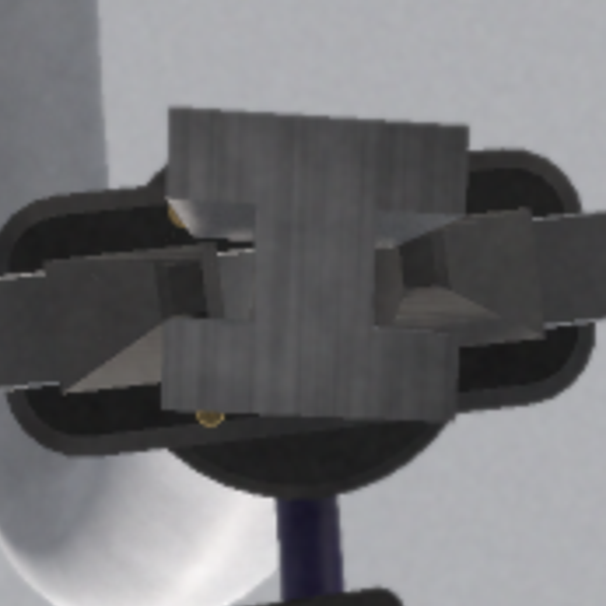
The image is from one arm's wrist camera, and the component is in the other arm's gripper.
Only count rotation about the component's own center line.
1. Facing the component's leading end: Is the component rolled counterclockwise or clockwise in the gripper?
clockwise
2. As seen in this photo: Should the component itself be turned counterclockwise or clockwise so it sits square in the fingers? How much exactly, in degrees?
9.3 deg counterclockwise
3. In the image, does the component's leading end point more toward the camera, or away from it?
toward
